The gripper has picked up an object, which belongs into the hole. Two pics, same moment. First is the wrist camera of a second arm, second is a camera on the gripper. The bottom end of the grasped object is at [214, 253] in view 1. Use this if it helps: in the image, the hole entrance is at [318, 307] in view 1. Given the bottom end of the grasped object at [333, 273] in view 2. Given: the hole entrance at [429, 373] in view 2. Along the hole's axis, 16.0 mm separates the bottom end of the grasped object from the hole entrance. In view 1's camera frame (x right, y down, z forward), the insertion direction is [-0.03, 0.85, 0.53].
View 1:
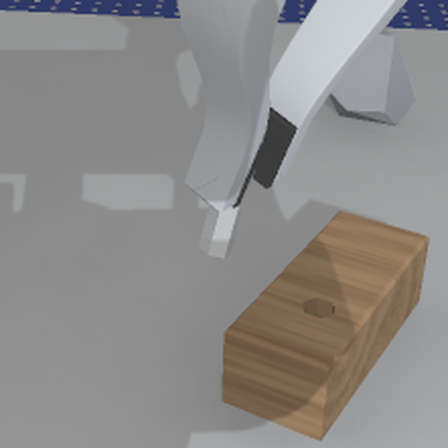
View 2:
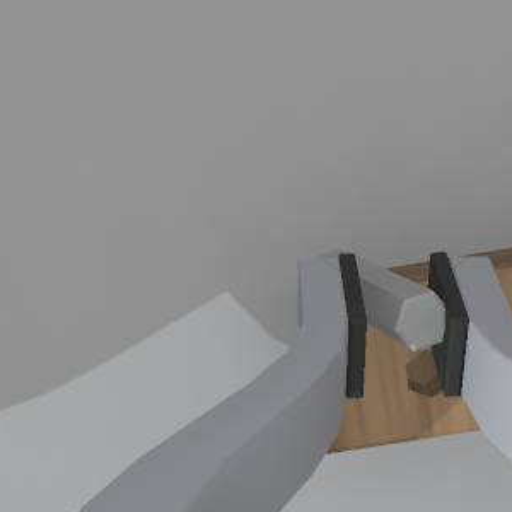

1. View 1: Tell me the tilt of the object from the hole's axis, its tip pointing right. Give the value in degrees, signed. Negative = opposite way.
-12
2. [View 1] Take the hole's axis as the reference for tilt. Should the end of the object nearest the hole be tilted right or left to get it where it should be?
right
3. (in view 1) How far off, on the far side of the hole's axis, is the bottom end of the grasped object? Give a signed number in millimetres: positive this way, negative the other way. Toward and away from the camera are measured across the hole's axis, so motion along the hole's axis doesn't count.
-3.1
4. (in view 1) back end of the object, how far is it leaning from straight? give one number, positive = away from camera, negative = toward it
+13°
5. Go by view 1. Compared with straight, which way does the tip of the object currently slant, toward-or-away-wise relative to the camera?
Toward the camera
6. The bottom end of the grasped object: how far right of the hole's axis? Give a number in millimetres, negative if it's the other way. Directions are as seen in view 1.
-25.9
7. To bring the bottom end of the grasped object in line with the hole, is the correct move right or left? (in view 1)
right
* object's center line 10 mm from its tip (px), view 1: [224, 214]
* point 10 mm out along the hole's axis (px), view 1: [322, 273]
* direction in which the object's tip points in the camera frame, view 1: [-0.25, 0.91, 0.34]
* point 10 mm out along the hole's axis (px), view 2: [437, 388]
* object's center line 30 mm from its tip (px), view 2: [416, 317]
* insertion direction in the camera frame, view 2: [0.01, -0.22, 0.98]
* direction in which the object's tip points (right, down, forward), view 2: [-0.28, -0.26, 0.92]
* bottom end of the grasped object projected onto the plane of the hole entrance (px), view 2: [327, 259]
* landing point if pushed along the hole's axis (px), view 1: [212, 308]
